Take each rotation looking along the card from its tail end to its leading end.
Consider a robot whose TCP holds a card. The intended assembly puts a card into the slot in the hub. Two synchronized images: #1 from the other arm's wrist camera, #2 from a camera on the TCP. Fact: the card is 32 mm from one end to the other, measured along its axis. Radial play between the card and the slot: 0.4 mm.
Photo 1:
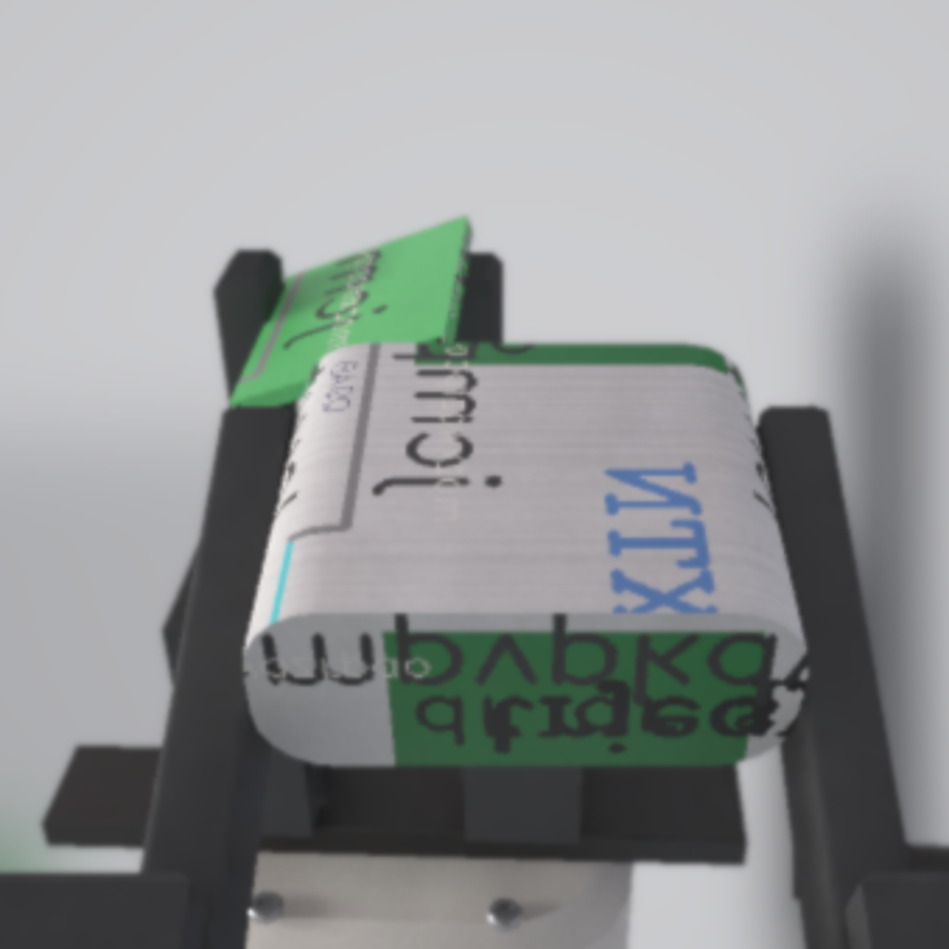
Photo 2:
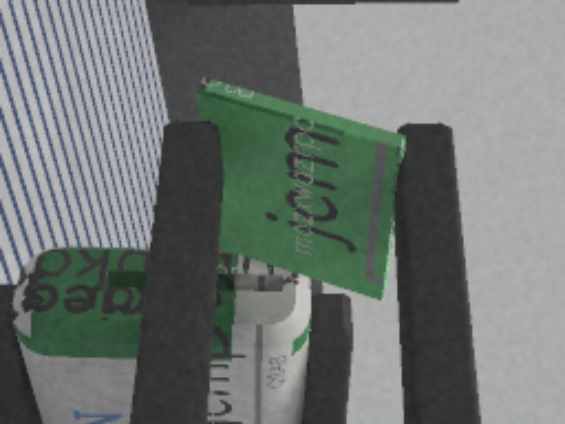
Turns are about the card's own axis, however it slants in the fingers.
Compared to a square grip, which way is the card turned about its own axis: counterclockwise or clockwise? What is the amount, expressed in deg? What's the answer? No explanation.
20 degrees clockwise
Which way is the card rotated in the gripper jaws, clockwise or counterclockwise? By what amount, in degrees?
20 degrees clockwise
